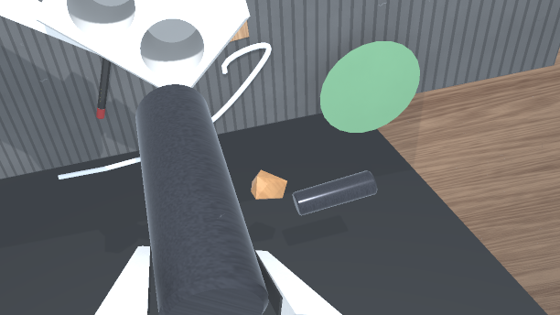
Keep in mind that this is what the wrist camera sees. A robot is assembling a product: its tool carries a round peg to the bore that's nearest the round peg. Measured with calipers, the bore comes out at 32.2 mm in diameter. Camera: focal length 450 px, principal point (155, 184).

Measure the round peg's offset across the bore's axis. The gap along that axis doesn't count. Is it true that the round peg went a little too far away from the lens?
Yes

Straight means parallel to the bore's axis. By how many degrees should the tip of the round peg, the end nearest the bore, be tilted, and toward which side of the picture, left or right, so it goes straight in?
7° to the right

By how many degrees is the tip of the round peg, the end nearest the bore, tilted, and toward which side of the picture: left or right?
7° to the left

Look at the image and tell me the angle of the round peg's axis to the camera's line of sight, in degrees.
36

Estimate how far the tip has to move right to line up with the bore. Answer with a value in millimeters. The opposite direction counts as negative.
0.4

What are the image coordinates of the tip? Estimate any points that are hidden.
(171, 113)

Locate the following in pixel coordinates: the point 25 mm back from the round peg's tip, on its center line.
(179, 150)

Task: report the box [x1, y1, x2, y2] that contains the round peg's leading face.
[140, 86, 202, 138]

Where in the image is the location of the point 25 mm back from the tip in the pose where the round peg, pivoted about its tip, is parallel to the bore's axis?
(171, 151)

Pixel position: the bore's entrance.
(172, 49)

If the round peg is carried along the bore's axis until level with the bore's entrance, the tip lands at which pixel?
(171, 54)

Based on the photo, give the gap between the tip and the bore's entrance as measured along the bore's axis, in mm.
50.0
